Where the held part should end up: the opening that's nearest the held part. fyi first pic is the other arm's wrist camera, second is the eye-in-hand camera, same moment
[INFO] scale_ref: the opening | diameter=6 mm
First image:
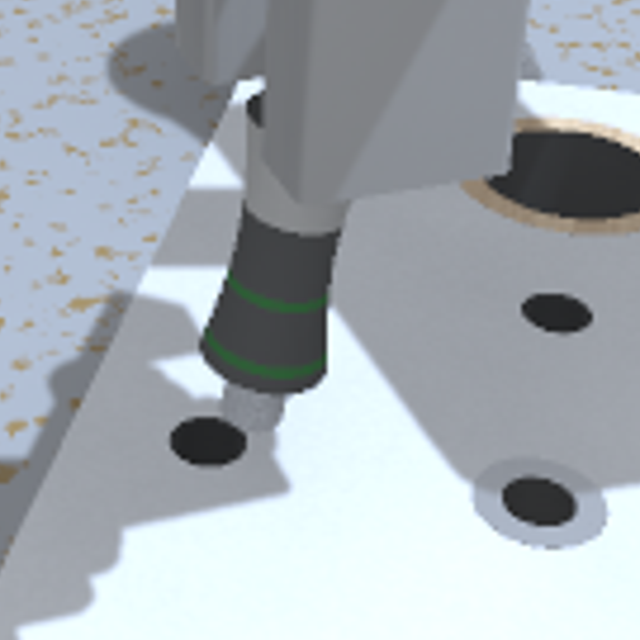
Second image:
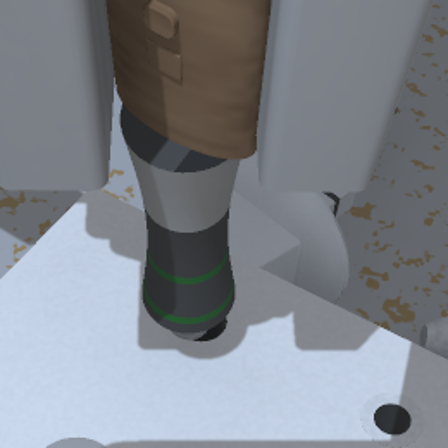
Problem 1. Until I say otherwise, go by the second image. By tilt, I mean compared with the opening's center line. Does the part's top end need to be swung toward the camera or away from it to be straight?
The top end needs to be swung away from the camera.
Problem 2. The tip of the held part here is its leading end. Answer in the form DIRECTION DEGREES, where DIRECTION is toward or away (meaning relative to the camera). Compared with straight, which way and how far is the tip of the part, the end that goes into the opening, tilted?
away 9
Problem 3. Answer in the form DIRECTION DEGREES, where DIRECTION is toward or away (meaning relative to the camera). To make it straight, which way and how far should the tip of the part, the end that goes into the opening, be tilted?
toward 9
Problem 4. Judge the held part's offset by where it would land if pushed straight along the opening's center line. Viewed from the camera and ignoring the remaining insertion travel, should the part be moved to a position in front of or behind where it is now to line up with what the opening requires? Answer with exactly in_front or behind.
behind
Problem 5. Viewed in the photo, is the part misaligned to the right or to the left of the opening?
Left
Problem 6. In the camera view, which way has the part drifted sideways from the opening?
To the left
